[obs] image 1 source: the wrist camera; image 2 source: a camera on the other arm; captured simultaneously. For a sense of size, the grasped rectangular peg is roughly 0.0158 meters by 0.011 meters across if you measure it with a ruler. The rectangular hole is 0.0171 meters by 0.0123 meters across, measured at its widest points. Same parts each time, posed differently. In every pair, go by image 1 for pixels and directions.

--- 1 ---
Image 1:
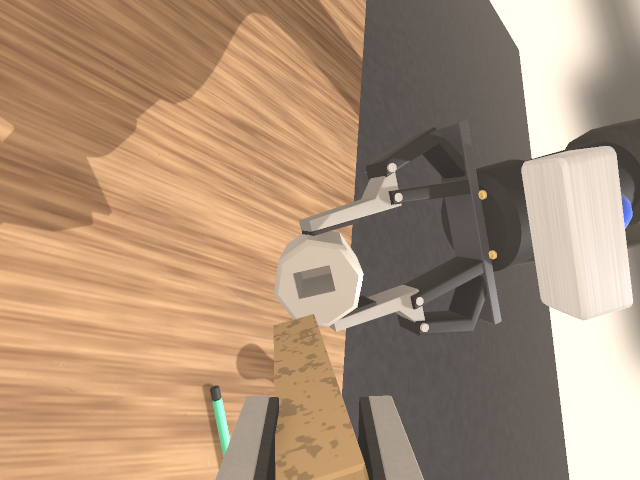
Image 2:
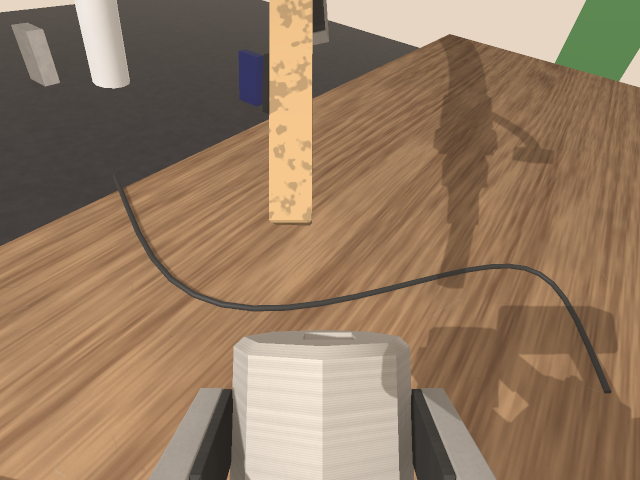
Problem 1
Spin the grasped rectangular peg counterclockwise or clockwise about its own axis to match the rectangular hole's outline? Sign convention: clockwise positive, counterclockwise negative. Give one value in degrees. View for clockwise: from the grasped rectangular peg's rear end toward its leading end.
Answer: 1

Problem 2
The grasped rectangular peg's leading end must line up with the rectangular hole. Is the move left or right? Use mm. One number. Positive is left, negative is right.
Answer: -4.2

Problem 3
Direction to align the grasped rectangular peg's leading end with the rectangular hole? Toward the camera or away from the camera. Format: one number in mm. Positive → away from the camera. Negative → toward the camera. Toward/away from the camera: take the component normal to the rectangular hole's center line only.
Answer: -12.2

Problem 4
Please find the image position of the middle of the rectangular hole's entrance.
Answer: (314, 282)

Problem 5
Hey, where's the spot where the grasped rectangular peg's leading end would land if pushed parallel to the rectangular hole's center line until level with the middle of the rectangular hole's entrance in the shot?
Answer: (301, 306)

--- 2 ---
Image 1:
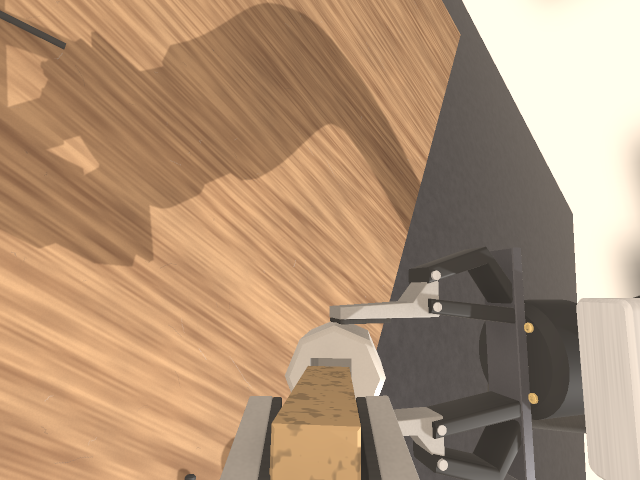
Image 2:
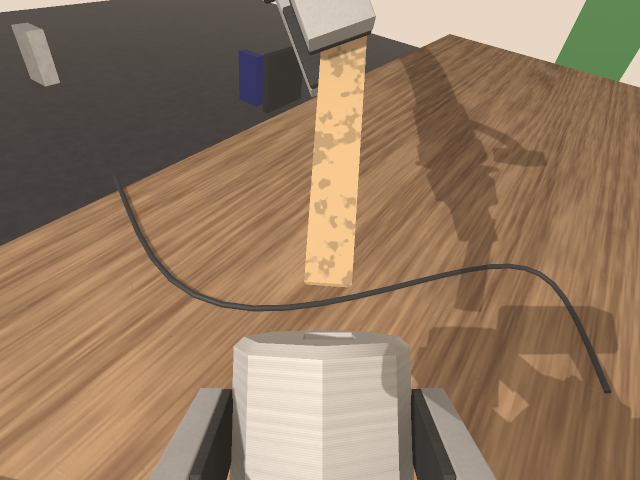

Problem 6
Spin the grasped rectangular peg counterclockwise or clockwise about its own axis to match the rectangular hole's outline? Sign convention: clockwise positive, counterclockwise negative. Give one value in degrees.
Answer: -1

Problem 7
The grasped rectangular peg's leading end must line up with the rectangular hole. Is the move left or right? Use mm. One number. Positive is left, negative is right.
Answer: 0.0

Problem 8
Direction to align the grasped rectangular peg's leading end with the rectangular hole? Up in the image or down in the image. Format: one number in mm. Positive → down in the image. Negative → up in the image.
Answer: -0.3

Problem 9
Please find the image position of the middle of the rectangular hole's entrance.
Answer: (330, 373)

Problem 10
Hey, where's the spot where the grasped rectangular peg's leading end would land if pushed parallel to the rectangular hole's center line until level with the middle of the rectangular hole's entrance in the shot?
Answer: (330, 374)

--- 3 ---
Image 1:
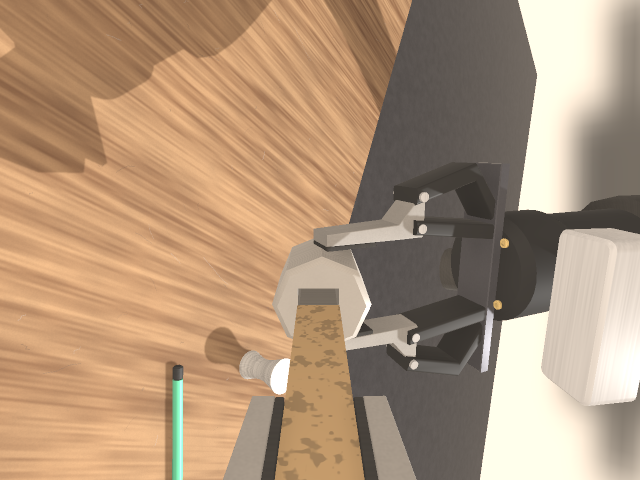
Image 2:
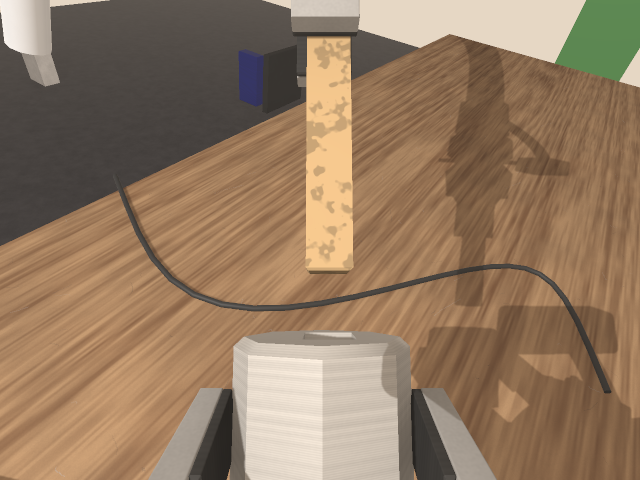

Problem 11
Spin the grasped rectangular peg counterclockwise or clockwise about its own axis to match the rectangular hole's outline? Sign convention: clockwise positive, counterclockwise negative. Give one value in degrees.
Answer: 0

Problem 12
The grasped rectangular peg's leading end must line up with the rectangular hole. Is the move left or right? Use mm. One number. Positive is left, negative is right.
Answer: 0.0

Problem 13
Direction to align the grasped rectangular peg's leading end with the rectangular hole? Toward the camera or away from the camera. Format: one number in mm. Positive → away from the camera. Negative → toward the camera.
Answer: 0.0

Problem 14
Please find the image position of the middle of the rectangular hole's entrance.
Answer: (318, 302)

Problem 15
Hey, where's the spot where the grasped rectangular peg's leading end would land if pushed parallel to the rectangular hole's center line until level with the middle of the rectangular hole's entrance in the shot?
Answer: (318, 302)

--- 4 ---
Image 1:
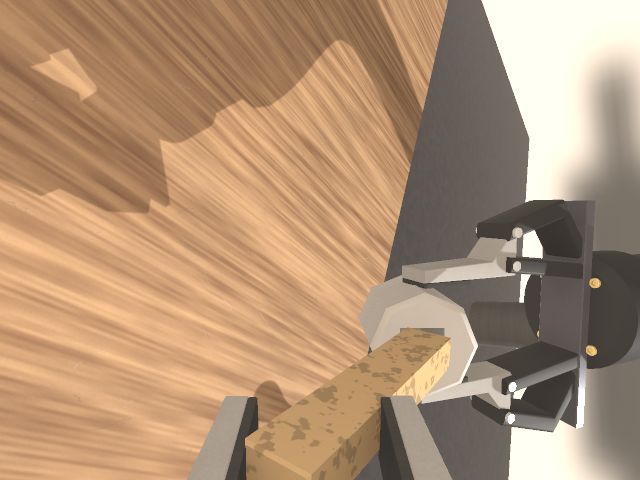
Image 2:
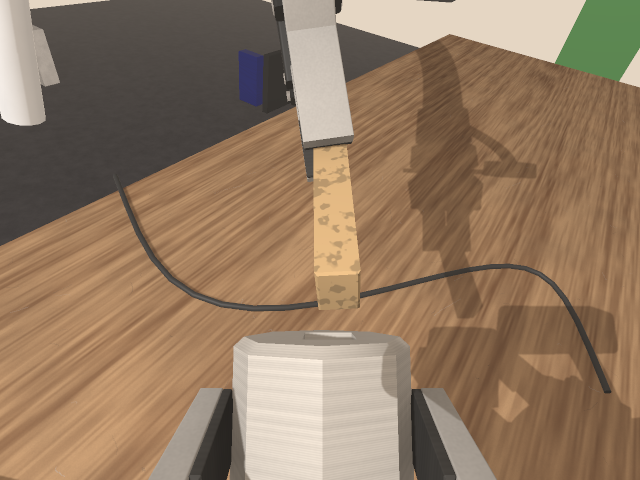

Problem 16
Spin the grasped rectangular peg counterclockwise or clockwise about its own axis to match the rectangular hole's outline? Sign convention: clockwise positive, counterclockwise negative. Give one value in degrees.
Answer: -3

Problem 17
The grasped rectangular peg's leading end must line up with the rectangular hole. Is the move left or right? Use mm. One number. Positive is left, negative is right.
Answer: -0.6

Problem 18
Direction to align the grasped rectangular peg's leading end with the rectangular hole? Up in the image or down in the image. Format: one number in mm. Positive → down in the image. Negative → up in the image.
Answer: 2.4

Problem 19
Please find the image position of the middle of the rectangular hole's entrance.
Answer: (421, 343)

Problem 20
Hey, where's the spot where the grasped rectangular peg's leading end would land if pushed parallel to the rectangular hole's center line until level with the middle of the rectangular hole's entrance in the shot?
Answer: (420, 337)
